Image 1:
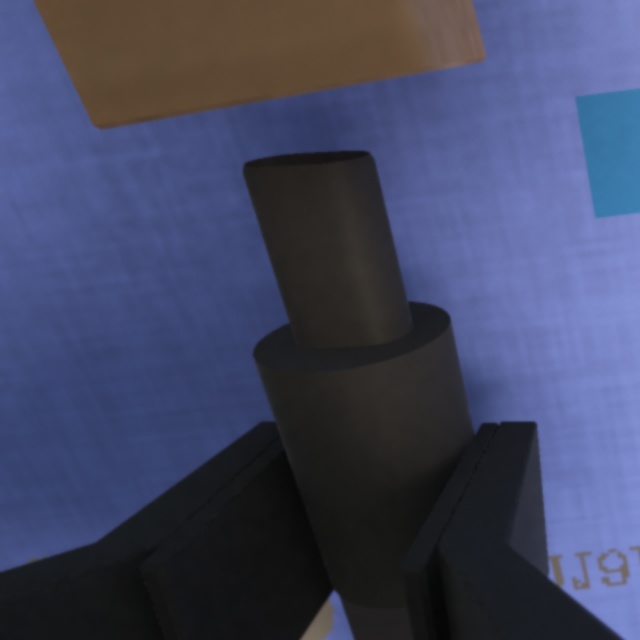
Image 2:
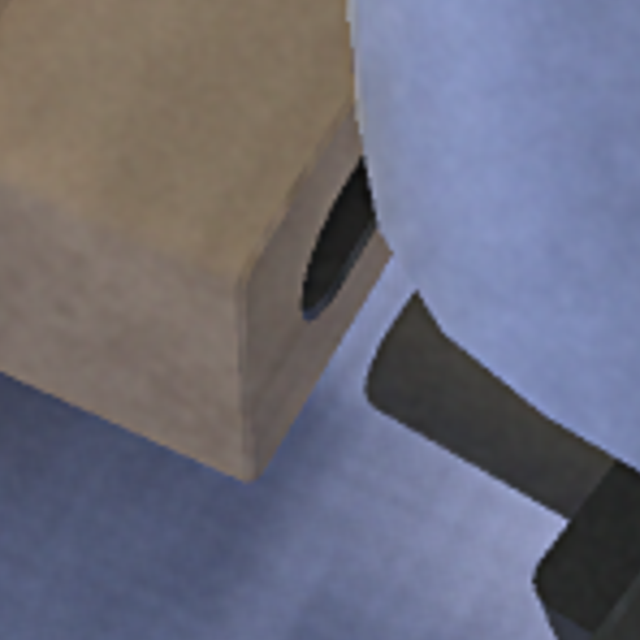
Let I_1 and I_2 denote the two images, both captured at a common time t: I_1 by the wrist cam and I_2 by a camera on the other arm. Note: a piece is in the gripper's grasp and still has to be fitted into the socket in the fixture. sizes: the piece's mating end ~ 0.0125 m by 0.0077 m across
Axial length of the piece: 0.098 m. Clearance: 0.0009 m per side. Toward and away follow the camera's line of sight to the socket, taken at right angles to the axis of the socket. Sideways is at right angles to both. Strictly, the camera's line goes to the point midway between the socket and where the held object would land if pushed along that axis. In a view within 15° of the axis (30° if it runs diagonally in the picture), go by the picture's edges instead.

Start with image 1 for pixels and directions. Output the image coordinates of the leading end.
(307, 158)
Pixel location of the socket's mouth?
(317, 91)
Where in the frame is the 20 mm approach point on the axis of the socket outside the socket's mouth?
(387, 292)
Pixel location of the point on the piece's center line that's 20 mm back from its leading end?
(358, 343)
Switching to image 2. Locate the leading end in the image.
(420, 312)
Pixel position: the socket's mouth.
(361, 206)
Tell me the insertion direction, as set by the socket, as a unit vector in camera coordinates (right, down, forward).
[-0.89, -0.40, 0.22]
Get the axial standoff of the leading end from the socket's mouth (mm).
5.8
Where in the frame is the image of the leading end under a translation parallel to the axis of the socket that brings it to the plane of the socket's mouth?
(330, 273)
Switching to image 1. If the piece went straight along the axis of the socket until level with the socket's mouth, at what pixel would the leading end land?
(285, 96)
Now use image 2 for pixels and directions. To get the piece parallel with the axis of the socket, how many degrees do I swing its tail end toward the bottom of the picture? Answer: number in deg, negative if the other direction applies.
-6.0
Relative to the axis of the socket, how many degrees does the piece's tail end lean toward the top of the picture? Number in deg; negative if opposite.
-6.0
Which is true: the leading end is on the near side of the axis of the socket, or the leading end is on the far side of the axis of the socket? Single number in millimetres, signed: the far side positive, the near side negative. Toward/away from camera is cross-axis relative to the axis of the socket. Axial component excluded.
-0.5
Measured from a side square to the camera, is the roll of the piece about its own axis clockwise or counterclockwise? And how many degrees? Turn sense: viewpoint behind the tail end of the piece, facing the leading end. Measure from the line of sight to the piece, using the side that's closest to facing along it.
26.8 degrees clockwise
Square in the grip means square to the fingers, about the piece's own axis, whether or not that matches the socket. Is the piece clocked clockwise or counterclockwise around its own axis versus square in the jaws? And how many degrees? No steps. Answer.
0.4 degrees clockwise
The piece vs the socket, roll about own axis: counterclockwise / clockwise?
Counterclockwise
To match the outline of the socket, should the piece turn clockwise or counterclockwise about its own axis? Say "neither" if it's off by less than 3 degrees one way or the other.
neither
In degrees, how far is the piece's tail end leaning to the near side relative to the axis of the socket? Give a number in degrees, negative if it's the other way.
1.9
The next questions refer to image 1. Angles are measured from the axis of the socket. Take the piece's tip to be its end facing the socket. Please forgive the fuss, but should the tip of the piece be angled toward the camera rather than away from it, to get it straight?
No
